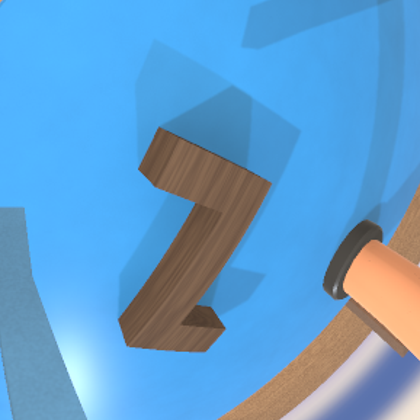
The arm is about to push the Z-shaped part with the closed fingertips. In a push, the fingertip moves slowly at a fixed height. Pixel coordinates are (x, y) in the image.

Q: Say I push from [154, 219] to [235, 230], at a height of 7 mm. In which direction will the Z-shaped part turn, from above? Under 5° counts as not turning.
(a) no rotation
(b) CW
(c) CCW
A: b
